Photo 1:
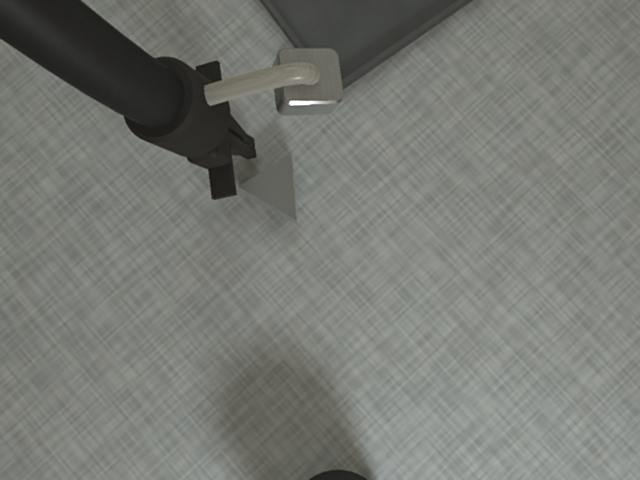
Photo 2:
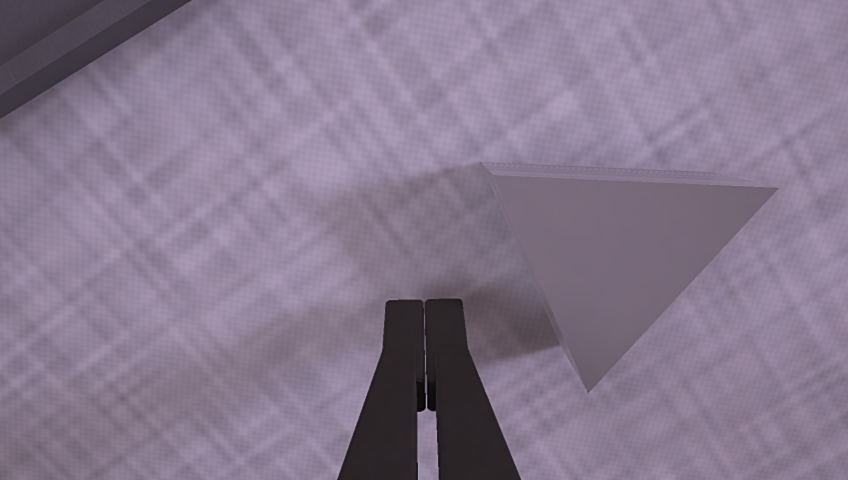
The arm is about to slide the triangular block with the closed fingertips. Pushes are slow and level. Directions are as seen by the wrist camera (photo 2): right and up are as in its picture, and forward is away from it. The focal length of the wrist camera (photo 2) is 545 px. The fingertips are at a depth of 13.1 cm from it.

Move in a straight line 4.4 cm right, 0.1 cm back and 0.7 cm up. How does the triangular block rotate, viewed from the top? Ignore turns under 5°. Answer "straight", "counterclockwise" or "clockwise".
counterclockwise
